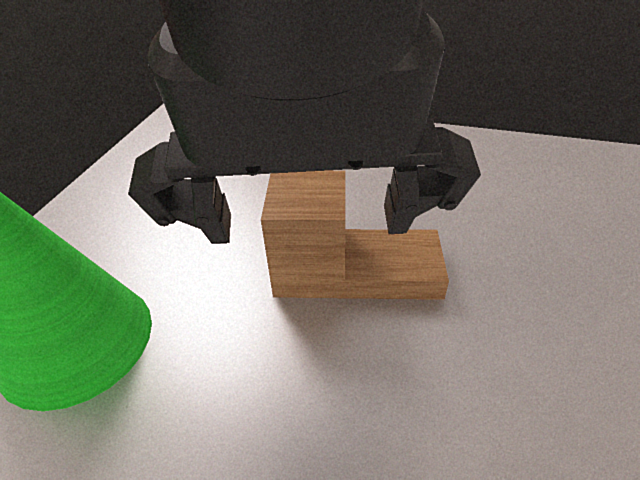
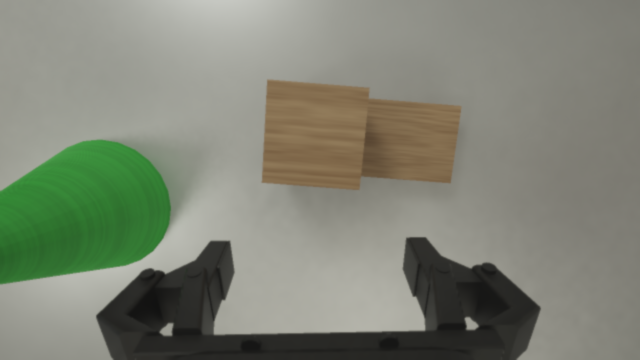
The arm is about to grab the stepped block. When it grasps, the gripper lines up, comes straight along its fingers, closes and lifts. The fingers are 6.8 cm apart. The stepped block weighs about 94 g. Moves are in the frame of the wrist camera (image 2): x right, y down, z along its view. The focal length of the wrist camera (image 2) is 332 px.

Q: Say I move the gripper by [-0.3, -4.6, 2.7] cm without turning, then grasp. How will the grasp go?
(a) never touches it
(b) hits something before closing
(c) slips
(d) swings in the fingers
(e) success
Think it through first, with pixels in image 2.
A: Open fingertips: [240, 147] and [383, 145]
Their height above the table: 4.6 cm
Way in: clear.
The fingers overlap it by 1.8 cm from their tips.
Width at the pads: 4.4 cm
Once gripped, the pads press on it about 5° from head-on.
Weight: about 94 g
Center of mass: [339, 136]
The pads can hold that.
Answer: e

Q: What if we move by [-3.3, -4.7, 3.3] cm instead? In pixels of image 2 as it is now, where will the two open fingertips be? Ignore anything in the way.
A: [184, 146] and [321, 144]

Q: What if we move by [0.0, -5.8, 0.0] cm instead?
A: [232, 109] and [404, 107]
